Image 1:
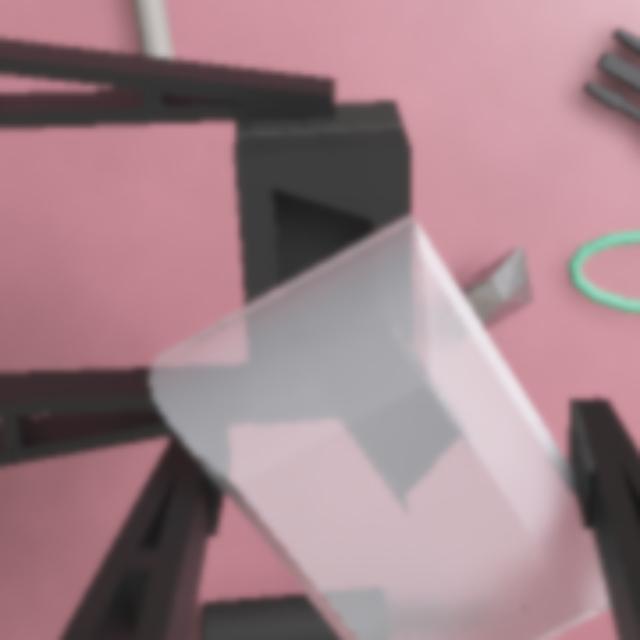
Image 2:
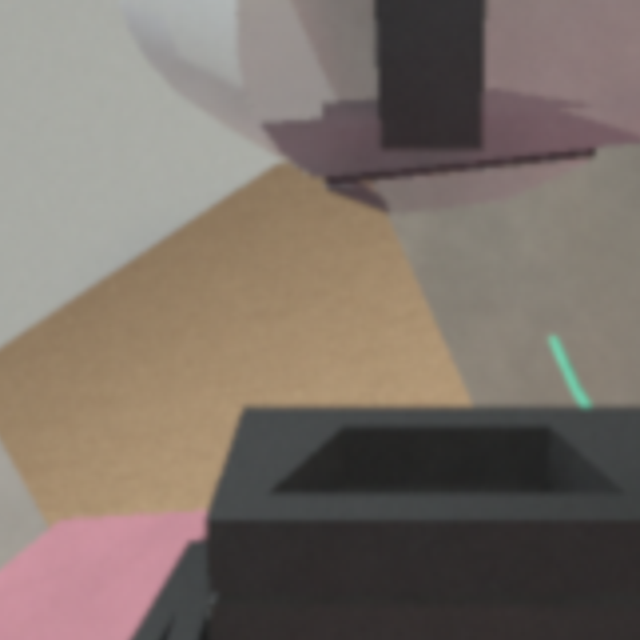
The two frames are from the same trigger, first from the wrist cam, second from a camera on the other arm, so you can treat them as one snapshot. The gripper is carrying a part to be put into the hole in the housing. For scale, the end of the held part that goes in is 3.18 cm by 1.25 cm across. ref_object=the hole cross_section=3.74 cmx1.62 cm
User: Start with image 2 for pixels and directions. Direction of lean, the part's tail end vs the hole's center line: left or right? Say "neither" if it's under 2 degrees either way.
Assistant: neither

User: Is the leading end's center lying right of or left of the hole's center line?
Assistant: left

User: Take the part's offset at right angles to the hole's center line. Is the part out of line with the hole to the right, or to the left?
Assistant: left

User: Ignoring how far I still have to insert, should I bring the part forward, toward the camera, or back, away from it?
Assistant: I should bring it forward.

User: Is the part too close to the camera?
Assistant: No.

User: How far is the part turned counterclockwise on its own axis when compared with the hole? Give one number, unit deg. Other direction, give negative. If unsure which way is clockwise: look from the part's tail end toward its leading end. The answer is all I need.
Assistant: 28
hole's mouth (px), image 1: (328, 291)
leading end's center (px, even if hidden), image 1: (384, 373)
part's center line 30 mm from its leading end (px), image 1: (411, 512)
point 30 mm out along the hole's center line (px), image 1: (340, 393)
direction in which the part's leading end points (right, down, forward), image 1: [-0.12, -0.39, 0.91]
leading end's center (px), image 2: (437, 201)
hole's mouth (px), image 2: (446, 458)
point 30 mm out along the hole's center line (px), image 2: (446, 193)
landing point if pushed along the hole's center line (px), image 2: (437, 432)
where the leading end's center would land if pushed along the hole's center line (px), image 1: (368, 283)
